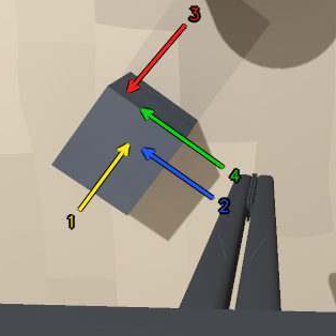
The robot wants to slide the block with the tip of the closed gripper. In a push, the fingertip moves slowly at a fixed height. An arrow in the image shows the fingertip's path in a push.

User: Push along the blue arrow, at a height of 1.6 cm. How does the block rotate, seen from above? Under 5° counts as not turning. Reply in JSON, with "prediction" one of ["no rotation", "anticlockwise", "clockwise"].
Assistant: {"prediction": "no rotation"}
